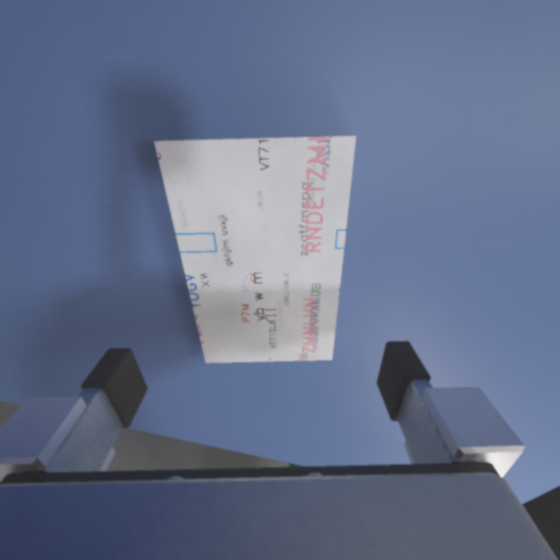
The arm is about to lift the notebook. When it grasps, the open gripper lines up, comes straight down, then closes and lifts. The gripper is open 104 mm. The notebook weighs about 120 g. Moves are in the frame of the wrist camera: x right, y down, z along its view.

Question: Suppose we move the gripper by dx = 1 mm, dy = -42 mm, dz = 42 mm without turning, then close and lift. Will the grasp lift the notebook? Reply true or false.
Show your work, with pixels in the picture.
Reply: Open fingertips: [179, 274] and [354, 269]
Their height above the table: 7 mm
Way in: clear.
The fingers overlap it by 5 mm from their tips.
Width at the pads: 89 mm
Once gripped, the pads press on it head-on.
Weight: about 120 g
Center of mass: [264, 270], 1 mm horizontally from the middle of where it's gripped
The pads can hold that.
Answer: true

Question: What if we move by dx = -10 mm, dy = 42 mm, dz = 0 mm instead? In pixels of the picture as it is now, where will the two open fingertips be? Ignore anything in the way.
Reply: [117, 467] and [356, 461]

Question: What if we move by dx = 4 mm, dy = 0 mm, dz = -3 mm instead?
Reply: [147, 372] and [393, 365]

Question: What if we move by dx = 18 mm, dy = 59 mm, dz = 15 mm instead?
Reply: [193, 478] and [405, 473]
